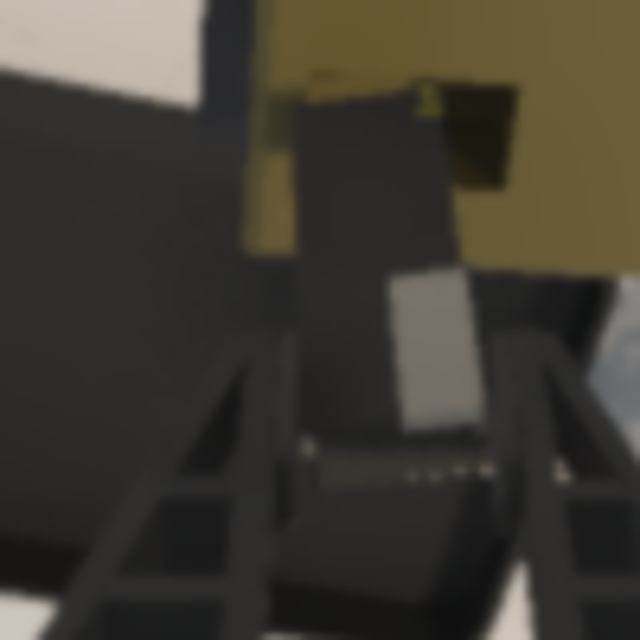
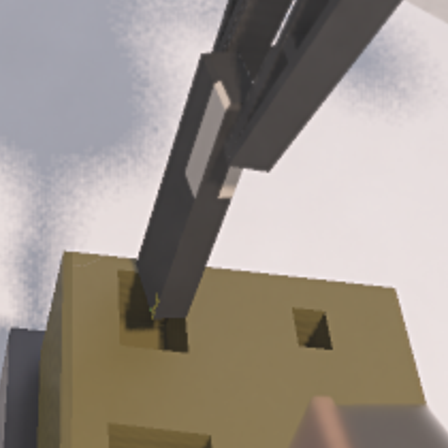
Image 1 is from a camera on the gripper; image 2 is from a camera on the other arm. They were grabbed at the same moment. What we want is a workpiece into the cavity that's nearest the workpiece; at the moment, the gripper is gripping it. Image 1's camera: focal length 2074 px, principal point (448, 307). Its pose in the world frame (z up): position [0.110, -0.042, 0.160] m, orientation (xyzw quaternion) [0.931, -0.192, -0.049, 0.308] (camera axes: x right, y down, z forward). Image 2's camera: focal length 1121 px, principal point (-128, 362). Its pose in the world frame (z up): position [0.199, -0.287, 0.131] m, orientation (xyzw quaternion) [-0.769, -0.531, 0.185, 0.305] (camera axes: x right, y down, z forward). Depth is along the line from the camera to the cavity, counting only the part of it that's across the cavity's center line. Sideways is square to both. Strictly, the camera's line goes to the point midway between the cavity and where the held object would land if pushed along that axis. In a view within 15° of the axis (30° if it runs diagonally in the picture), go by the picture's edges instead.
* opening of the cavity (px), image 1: (410, 132)
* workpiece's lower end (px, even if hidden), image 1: (367, 119)
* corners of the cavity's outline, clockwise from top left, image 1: (310, 68), (521, 85), (506, 193), (302, 178)
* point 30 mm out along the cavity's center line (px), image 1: (413, 284)
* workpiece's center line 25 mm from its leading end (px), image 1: (378, 244)
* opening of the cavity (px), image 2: (152, 310)
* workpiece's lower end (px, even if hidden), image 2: (159, 292)
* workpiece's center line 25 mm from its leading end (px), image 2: (187, 211)
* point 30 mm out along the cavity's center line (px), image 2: (185, 206)
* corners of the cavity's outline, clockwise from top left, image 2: (117, 269), (182, 276), (189, 353), (120, 345)
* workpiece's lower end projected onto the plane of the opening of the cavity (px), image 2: (159, 294)
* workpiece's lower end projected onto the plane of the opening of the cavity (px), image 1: (367, 116)
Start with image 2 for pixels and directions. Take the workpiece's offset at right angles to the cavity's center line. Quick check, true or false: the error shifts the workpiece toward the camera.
False
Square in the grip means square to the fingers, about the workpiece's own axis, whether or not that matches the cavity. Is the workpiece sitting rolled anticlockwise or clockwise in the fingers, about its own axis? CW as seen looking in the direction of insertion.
anticlockwise
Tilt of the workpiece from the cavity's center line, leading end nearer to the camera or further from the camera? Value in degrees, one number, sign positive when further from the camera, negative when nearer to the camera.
3
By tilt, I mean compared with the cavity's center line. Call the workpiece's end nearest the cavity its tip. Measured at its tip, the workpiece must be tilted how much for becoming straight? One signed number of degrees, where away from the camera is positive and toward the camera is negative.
-3°
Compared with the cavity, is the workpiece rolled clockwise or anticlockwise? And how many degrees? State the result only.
12° anticlockwise
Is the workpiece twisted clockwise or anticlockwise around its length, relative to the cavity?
anticlockwise
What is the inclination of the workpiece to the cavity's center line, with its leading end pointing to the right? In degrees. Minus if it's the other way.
-1
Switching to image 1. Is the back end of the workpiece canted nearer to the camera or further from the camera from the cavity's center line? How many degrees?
0°
